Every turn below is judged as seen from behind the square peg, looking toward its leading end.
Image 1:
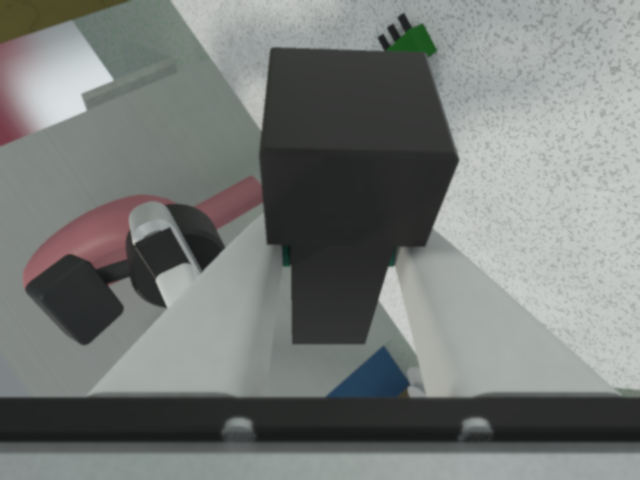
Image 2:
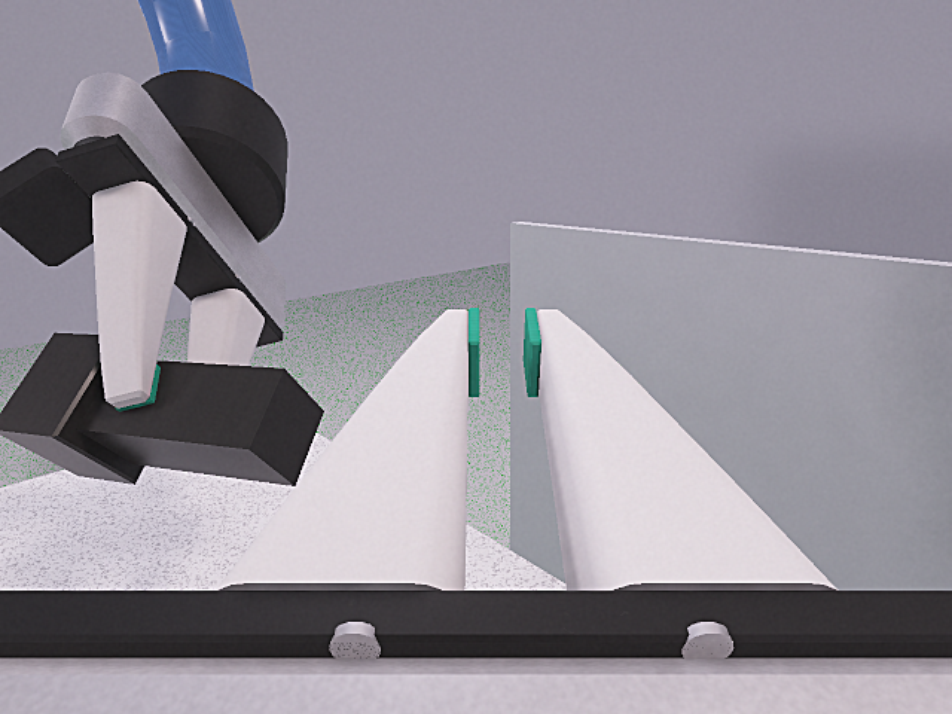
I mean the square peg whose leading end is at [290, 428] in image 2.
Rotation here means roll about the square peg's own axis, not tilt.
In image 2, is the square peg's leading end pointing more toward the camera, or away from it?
toward

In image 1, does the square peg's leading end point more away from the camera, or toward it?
away

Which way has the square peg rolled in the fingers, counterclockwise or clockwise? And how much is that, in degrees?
counterclockwise, 0.9°
